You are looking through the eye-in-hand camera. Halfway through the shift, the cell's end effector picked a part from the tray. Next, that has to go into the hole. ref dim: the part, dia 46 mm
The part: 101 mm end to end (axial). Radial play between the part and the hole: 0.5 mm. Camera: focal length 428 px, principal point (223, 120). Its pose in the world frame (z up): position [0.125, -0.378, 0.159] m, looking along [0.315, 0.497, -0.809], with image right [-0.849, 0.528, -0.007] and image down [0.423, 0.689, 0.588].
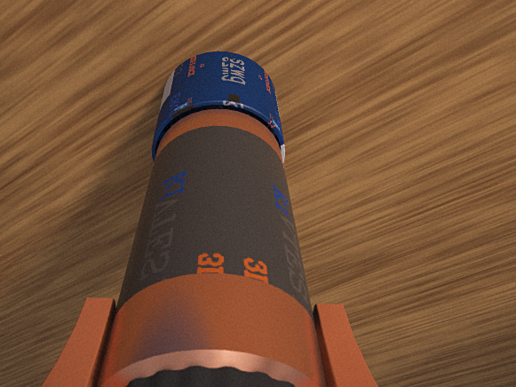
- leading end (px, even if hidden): (219, 161)
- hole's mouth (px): (218, 156)
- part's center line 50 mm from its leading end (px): (215, 268)
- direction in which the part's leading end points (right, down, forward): [0.01, -0.49, 0.87]
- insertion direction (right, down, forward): [0.01, -0.59, 0.81]
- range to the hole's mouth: 16.1 cm
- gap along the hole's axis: 2.5 mm
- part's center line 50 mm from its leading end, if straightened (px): (216, 281)
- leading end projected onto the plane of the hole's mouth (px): (219, 156)

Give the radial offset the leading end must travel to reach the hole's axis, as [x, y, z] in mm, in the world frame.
[0.2, -0.2, 0.0]

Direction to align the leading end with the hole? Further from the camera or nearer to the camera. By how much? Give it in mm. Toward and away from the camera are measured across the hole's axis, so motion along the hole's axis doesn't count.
0.0 mm

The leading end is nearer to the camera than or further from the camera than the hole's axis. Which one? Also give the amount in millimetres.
0.0 mm

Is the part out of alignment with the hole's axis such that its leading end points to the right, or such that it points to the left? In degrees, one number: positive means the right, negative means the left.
0

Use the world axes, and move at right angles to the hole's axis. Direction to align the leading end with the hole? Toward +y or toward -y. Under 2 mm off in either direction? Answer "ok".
ok

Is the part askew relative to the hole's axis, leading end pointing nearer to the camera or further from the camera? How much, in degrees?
further, 6°

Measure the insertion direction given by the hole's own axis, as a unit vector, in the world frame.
[0.00, 0.00, -1.00]
